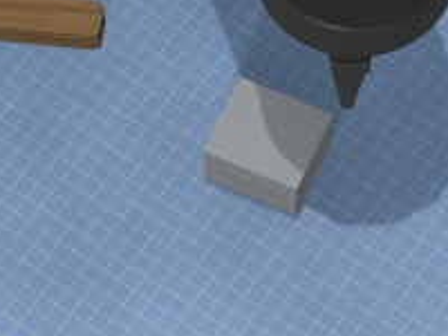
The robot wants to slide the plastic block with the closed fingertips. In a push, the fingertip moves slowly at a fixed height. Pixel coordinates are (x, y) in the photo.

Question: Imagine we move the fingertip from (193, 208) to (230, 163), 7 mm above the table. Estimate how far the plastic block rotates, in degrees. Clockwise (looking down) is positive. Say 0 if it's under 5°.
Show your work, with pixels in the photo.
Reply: In the photo, it goes mostly up.
The center of mass is at (268, 147). Projected to the push's height, it's at (268, 155).
The push's line passes left of the center of mass.
Pushing up, left of the center of mass, turns it clockwise.
Answer: 21
